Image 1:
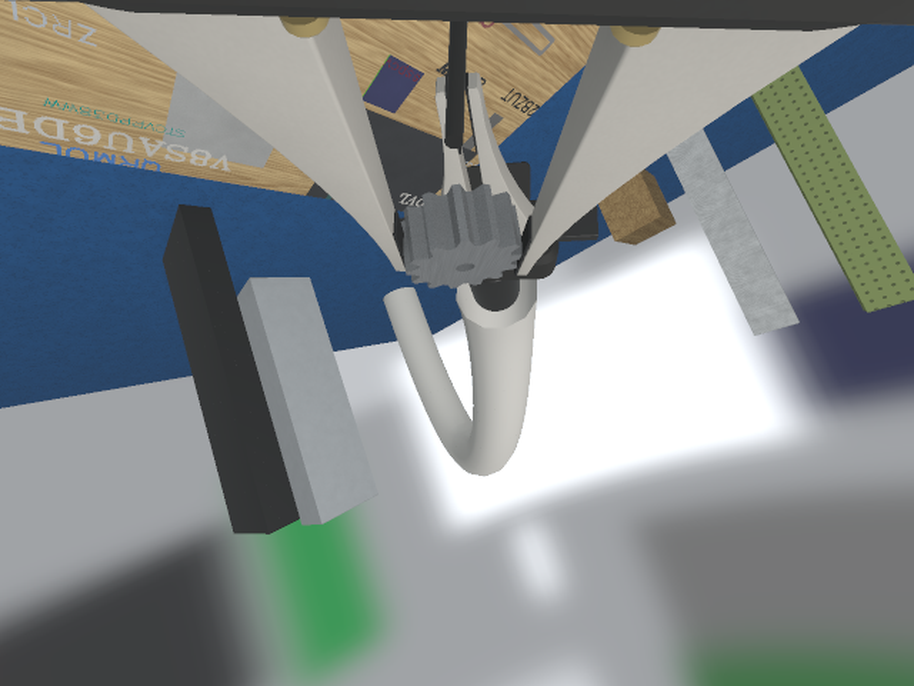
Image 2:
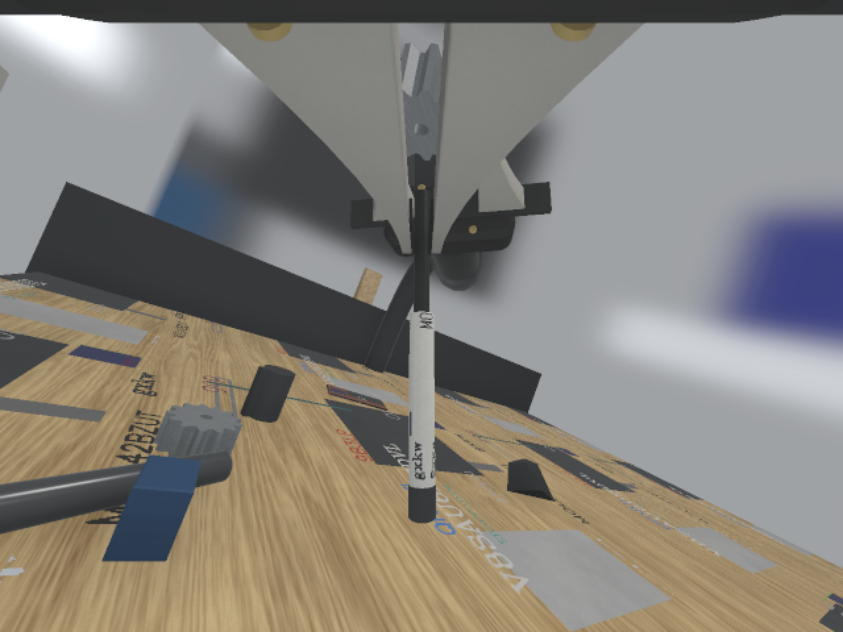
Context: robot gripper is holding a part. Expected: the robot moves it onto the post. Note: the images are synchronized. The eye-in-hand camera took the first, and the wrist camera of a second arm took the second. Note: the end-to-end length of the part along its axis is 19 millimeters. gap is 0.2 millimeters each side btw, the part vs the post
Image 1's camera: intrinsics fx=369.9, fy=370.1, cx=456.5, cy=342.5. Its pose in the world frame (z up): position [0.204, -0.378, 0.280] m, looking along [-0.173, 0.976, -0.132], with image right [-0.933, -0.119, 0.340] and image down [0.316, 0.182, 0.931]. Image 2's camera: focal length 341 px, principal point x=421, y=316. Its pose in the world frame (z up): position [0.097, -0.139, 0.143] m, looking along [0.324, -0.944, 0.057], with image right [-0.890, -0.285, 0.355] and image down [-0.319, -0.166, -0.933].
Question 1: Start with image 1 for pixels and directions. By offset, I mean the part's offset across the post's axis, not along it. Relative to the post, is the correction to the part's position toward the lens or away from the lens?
Toward the lens
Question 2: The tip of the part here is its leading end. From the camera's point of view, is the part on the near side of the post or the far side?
The far side.
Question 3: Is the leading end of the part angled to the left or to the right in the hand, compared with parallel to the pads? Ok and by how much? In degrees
left, 10 degrees
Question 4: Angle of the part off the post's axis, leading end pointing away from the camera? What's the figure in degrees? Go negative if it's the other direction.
-1
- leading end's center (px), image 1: x=457, y=219
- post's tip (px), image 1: x=453, y=142
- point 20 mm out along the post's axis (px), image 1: x=451, y=196
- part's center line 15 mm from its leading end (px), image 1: x=463, y=258
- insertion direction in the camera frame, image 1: [0.03, -0.98, 0.20]
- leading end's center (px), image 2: x=420, y=129
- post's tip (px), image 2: x=421, y=193
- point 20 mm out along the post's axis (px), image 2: x=421, y=151
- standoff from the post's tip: 20 mm
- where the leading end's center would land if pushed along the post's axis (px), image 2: x=420, y=175
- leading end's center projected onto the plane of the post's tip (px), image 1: x=459, y=168
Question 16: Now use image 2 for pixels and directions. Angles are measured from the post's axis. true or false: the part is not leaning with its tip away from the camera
false
